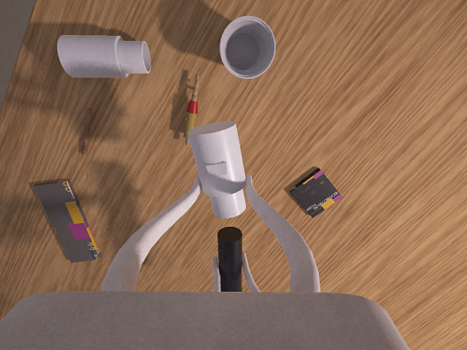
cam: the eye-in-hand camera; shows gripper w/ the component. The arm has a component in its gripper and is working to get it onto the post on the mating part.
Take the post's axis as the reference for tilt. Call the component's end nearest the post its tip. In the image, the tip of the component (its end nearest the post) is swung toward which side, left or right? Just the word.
right
